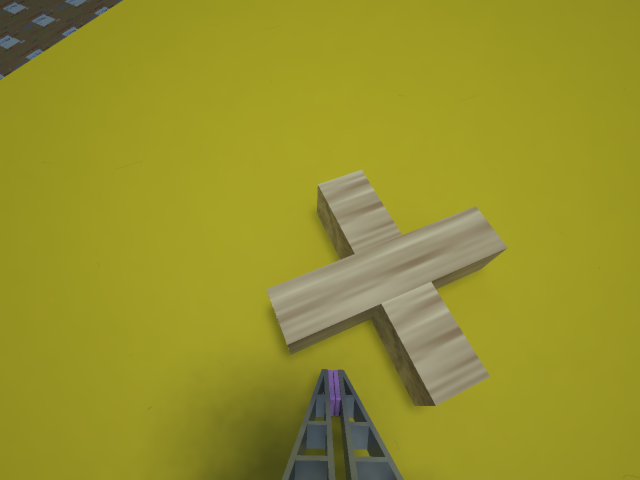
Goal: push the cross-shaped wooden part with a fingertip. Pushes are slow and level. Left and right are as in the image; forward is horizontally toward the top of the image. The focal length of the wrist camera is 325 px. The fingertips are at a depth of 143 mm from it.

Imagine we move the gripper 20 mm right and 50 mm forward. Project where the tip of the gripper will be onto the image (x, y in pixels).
[369, 272]

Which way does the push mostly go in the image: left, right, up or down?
up

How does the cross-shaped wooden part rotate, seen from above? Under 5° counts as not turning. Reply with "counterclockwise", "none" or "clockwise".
clockwise
